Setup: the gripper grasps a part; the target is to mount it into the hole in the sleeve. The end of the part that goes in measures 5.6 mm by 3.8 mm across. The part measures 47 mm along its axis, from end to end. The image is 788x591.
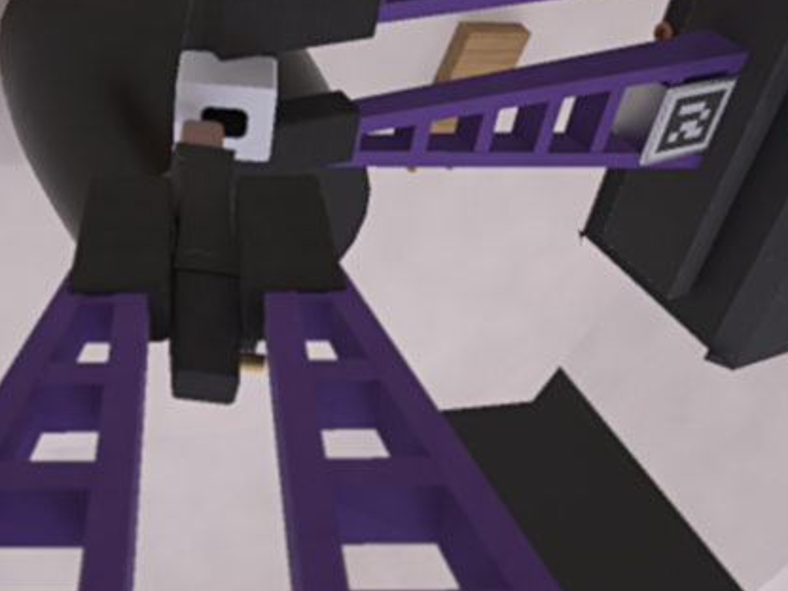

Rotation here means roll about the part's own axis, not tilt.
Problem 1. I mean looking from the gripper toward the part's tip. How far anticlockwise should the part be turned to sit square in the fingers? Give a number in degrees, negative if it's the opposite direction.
11
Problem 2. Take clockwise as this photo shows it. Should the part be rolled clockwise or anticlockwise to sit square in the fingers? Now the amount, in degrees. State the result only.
11 deg anticlockwise
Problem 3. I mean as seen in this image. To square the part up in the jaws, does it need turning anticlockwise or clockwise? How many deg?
11 deg anticlockwise
